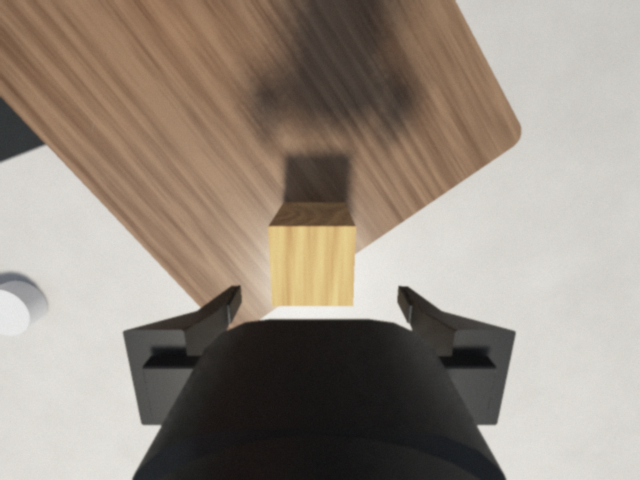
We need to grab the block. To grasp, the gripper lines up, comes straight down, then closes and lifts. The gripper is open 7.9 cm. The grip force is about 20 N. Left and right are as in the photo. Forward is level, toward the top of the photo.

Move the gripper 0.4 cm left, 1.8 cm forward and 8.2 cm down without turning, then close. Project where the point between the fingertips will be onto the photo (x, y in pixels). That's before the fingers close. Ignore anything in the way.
(314, 221)

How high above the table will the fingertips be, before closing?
5.7 cm

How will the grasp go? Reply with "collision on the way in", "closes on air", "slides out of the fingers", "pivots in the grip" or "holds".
holds

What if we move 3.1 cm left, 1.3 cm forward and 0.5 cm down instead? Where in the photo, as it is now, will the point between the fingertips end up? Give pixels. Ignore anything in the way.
(258, 266)

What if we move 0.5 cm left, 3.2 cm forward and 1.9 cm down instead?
(310, 223)
